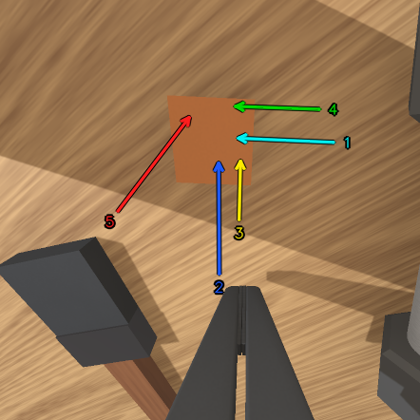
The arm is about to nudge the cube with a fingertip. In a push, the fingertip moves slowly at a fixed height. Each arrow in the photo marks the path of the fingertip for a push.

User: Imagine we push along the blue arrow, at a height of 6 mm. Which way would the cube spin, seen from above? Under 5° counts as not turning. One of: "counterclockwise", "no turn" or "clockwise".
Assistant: no turn
